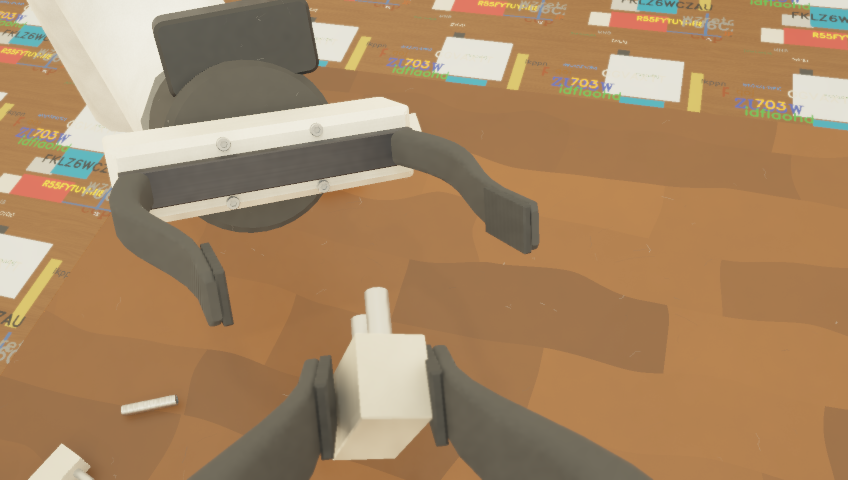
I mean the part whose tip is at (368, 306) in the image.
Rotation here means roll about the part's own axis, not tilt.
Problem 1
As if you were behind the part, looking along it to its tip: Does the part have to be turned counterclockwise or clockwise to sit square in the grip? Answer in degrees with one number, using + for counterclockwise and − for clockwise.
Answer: 16

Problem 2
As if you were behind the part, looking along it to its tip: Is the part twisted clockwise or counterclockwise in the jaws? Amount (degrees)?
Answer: clockwise, 16°

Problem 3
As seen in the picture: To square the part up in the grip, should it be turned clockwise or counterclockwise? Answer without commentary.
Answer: counterclockwise
